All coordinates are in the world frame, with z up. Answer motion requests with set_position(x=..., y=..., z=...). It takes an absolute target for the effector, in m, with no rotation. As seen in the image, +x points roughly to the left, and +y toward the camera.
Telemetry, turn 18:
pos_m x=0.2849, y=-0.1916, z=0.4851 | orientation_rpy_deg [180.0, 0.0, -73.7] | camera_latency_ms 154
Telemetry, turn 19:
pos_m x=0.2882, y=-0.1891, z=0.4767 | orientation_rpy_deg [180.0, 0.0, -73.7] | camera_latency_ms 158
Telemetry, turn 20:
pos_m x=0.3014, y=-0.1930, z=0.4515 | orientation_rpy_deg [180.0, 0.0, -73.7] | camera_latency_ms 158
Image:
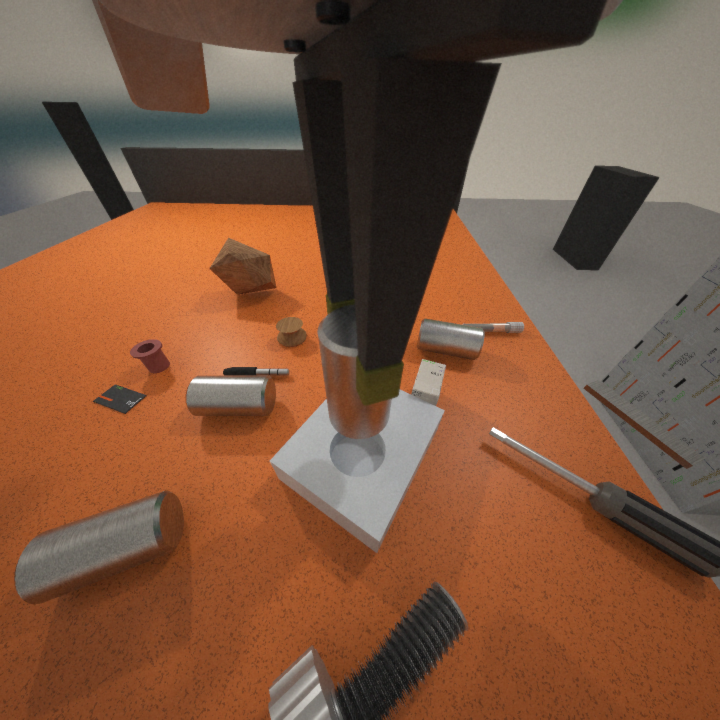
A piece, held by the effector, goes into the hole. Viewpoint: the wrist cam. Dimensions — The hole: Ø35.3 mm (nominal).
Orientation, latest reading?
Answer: [180.0, 0.0, -73.7]
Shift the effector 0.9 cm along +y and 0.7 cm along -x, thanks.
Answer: set_position(x=0.2944, y=-0.1840, z=0.4515)
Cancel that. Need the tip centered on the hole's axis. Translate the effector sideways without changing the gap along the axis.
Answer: set_position(x=0.3022, y=-0.1934, z=0.4515)
